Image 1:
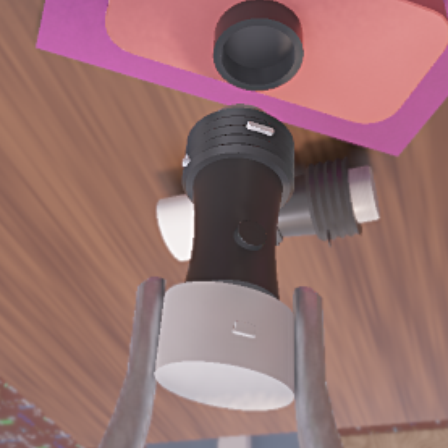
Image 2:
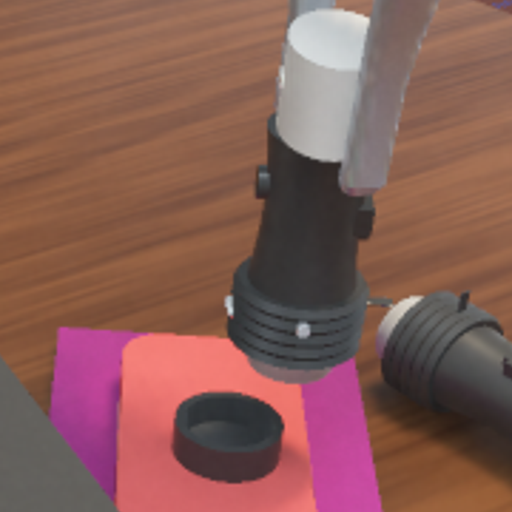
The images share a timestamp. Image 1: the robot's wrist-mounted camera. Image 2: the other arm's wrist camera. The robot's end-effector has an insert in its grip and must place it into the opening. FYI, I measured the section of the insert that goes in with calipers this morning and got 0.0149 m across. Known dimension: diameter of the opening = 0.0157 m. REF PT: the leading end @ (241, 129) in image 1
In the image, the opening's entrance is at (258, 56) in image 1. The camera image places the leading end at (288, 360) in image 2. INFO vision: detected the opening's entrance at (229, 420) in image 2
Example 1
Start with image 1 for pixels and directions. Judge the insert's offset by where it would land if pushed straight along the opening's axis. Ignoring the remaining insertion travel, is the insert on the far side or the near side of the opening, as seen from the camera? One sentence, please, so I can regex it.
It is on the far side.
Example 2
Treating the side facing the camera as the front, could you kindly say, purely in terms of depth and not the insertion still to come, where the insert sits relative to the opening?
Behind it
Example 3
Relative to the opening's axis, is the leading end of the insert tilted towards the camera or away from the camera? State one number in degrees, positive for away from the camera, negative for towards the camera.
0.3
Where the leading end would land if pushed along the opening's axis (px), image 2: (279, 424)
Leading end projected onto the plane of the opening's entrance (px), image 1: (242, 86)
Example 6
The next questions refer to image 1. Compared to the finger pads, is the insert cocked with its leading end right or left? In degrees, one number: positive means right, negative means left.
1.4
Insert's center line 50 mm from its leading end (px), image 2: (329, 96)
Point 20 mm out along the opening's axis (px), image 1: (257, 122)
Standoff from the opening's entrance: 14 mm
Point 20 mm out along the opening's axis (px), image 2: (241, 325)
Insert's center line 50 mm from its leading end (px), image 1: (228, 335)
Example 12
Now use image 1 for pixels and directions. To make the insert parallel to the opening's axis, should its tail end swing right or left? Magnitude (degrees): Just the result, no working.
Right, 1.3 degrees
